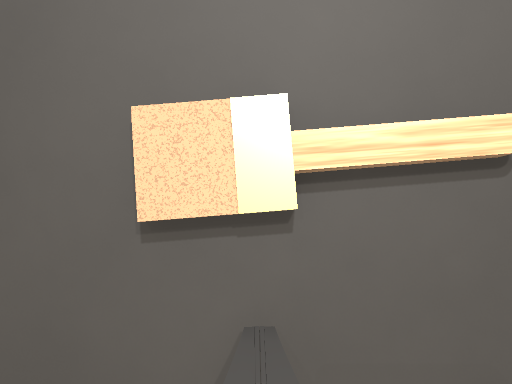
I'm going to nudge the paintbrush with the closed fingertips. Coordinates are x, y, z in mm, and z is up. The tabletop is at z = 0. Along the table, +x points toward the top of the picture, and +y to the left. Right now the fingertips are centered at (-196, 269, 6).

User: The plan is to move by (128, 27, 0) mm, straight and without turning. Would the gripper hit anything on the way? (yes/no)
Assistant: yes

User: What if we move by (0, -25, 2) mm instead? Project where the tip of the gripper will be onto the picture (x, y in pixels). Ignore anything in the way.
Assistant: (316, 332)

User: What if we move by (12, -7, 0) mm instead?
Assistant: (274, 304)
